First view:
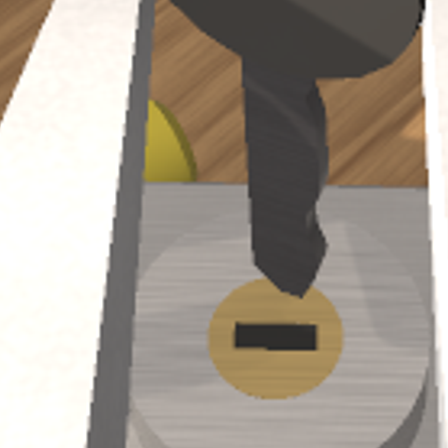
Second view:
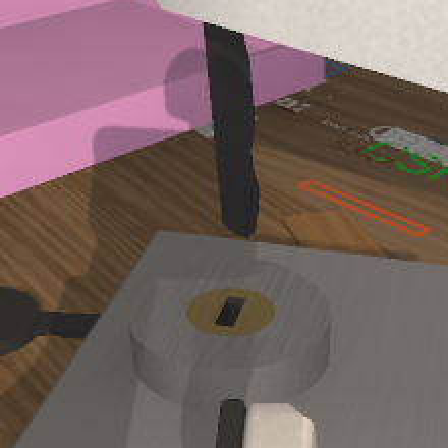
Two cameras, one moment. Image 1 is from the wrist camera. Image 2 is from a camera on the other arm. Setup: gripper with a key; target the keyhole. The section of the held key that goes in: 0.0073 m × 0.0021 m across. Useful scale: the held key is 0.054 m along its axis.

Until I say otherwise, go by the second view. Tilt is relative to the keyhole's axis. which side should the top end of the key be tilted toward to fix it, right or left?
right
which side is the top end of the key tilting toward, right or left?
left
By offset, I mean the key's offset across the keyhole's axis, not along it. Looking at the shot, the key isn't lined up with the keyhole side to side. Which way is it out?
Right
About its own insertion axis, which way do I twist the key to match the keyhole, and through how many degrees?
Counterclockwise, through 20 degrees.
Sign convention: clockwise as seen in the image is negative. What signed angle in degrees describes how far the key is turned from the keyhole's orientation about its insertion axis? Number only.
-20
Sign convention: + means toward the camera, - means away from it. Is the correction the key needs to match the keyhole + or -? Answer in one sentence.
The correction is +.
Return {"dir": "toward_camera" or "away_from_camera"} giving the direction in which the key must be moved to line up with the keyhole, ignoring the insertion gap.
{"dir": "toward_camera"}
